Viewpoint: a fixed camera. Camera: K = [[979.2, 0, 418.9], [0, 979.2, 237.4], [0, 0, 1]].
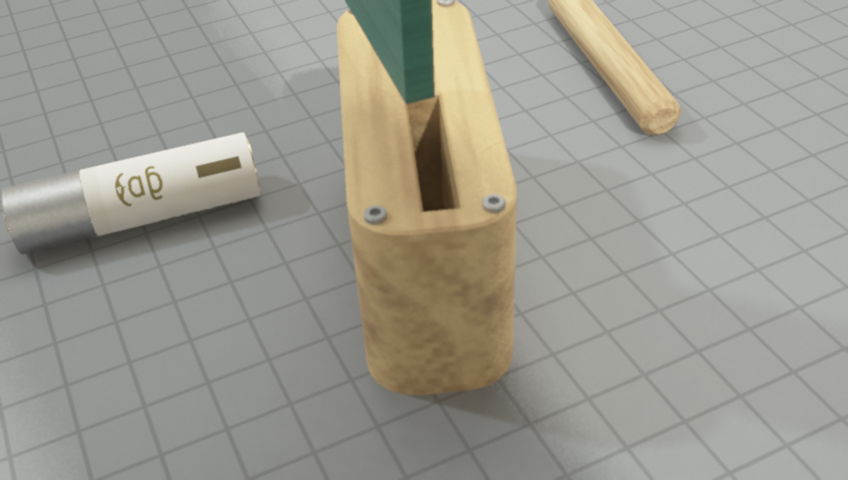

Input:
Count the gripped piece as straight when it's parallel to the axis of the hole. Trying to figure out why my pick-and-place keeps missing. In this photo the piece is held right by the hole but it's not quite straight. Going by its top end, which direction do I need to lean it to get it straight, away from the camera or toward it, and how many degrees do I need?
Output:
Away from the camera, 4°
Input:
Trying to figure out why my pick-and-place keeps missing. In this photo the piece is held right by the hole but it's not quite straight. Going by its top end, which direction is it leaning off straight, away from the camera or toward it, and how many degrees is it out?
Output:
Toward the camera, 4°
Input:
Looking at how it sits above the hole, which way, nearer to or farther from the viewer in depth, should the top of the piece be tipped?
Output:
Away from the viewer
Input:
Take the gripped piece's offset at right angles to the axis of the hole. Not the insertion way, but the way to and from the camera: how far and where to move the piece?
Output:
9.7 mm closer to the camera
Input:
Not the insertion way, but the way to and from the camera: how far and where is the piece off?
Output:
9.7 mm too far from the camera
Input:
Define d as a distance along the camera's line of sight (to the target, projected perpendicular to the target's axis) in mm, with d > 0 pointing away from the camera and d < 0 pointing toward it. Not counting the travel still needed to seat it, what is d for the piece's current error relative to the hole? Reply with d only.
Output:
9.7
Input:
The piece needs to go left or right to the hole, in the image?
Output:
Right
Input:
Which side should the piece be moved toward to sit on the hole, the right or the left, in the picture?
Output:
right
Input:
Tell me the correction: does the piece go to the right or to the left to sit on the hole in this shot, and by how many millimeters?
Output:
To the right, 7.9 millimeters
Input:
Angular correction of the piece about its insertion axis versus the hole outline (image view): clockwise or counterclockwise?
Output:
clockwise
